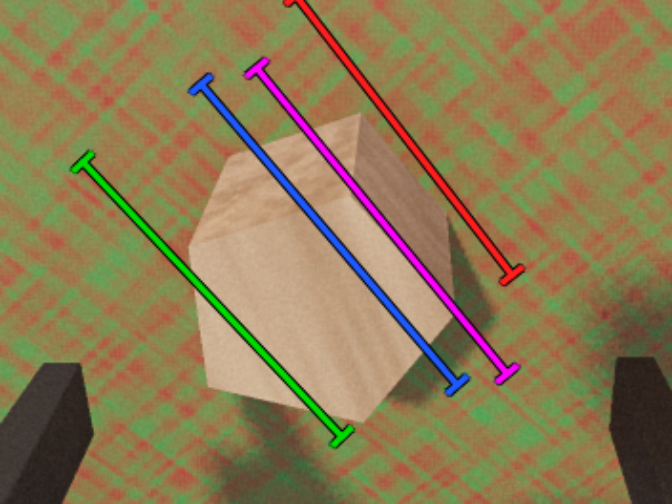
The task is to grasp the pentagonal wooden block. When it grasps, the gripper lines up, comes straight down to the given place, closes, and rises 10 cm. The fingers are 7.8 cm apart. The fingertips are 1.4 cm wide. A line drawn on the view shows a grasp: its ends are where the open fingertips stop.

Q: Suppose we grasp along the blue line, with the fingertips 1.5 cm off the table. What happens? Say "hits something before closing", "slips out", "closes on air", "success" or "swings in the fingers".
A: success
